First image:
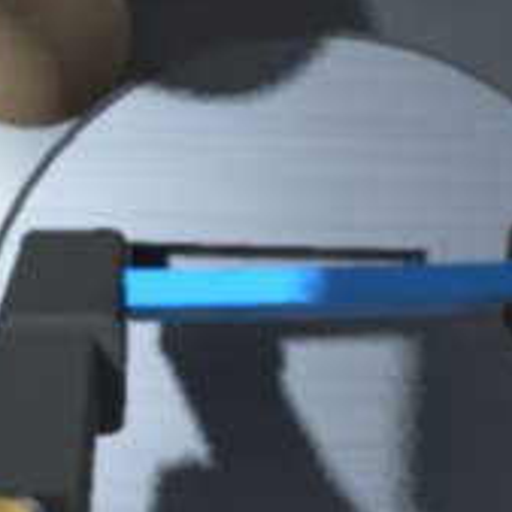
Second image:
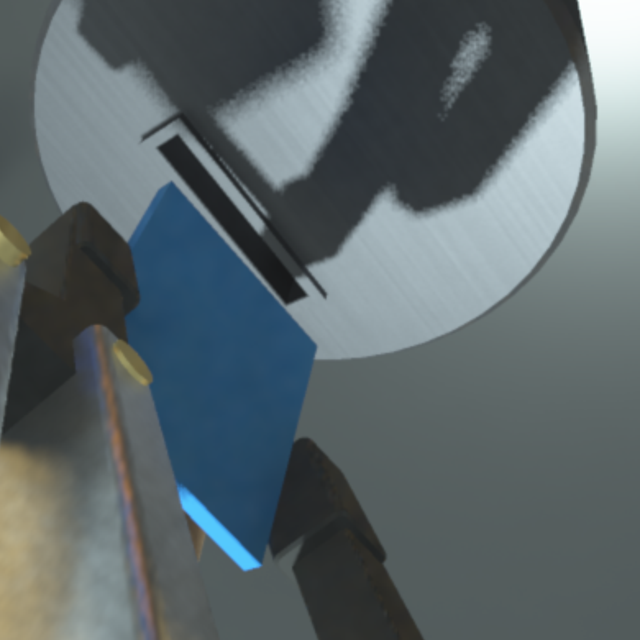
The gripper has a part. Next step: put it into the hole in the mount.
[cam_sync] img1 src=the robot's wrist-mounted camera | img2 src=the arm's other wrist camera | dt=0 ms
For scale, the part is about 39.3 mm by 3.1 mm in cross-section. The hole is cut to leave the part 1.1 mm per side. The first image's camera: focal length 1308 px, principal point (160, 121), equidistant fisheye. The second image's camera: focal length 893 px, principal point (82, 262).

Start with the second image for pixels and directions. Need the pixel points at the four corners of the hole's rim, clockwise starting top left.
(156, 148), (177, 134), (307, 295), (285, 305)
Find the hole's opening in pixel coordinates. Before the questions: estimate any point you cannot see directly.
(233, 223)
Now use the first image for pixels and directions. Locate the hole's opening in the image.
(278, 265)
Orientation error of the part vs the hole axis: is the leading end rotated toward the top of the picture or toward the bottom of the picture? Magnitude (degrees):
0°
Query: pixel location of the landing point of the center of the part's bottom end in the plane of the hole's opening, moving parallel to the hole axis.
(277, 313)
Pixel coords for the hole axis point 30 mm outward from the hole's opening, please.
(301, 246)
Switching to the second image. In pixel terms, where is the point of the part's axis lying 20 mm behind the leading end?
(210, 342)
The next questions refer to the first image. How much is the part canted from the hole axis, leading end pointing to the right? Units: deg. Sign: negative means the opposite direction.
-1
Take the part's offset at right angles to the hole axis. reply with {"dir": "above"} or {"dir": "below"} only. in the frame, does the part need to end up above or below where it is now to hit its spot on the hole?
{"dir": "above"}
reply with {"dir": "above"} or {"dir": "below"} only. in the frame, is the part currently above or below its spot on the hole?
{"dir": "below"}
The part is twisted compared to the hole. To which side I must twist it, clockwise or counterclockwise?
Clockwise
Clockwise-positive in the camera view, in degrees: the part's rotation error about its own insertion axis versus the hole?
-3°
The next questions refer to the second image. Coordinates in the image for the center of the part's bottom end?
(240, 268)
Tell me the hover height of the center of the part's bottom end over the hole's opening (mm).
19
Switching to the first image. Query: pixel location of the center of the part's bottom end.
(290, 307)
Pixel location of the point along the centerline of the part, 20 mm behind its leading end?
(311, 298)
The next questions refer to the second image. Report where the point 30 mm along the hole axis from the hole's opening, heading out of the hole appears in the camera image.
(194, 321)
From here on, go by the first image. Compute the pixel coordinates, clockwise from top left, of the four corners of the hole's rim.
(129, 242), (426, 250), (426, 287), (128, 280)
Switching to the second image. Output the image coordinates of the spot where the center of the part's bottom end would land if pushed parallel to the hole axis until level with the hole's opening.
(261, 209)
